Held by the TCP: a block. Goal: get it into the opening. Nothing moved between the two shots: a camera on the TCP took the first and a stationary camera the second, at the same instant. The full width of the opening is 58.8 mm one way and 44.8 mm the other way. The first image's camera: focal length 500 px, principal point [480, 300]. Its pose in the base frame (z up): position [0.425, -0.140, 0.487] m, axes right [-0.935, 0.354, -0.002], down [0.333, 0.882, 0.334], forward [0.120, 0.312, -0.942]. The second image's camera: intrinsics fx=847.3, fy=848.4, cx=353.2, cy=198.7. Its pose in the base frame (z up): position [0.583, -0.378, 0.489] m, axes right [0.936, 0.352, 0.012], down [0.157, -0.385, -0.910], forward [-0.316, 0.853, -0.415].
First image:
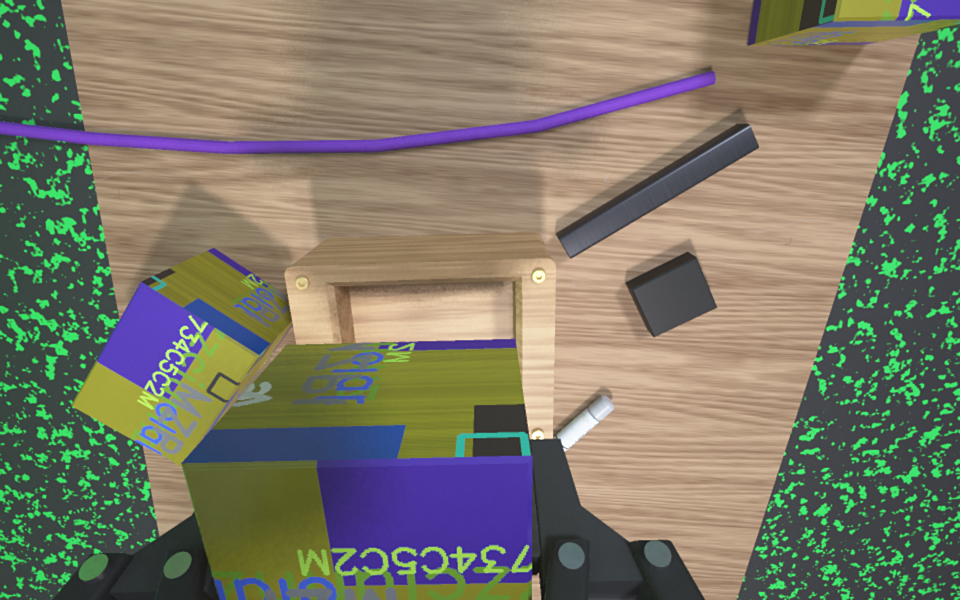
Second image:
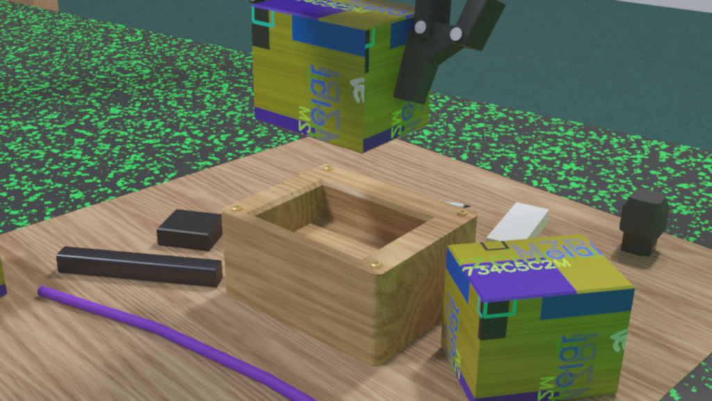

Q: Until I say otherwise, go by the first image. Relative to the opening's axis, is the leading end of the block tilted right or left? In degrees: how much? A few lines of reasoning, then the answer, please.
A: Leading end at [408, 414]
30 mm back along its center line: [386, 496]
If it were straight, that would be at [387, 496]
The difference has a component of 0.9 px left
At about 5.03 px/mm, that's 0.9 / 5.03 = 0.2 mm
Its tail end leans asin(0.2 / 30) = 0° that way
=> 0°
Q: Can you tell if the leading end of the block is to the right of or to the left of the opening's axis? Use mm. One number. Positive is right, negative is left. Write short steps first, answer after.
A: Leading end at [408, 414], opening at [428, 349]
Gap along the axis ≈ 41.1 mm
Pushed straight in, it lands at [424, 346]
Its miss has a component of 4.1 px left
Scale that way ≈ 3.0 px/mm
Offset = 4.1 / 3.0 = 1.4 mm
=> -1.4
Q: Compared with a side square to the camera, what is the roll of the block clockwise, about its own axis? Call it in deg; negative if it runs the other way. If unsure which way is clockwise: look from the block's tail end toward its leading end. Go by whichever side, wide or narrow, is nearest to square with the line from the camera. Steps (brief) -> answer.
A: Across its leading end, its midline runs from [303, 416] to [512, 411]
Square to the camera, that would run from [303, 389] to [508, 438]
So it's rolled about 17° counterclockwise
=> -17
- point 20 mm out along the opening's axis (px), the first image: [421, 378]
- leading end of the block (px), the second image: [341, 123]
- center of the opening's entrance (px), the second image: [340, 214]
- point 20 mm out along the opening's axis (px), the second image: [340, 170]
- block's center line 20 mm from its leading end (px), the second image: [341, 74]
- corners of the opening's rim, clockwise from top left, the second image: [252, 212], [322, 180], [428, 217], [360, 256]
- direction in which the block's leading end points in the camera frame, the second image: [-0.02, 0.91, 0.42]
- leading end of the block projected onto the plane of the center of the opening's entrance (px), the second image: [340, 216]
